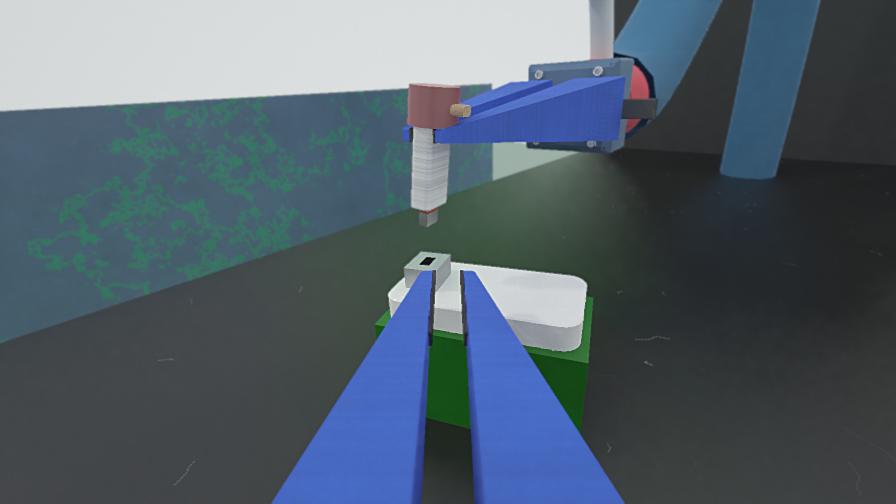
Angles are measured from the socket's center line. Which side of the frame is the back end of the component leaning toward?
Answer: Right

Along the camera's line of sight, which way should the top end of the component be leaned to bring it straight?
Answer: Away from the camera

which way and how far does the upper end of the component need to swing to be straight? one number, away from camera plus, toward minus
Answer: +3°

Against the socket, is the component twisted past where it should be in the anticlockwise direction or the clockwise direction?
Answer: clockwise

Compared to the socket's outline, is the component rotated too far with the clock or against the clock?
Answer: with

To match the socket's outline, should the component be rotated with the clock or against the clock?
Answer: against

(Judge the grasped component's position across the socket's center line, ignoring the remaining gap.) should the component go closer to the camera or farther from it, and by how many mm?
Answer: farther from the camera, 2.7 mm

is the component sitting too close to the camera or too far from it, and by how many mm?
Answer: too close to the camera, 2.7 mm

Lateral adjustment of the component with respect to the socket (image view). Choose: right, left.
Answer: Left

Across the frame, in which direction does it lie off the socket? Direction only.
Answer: right
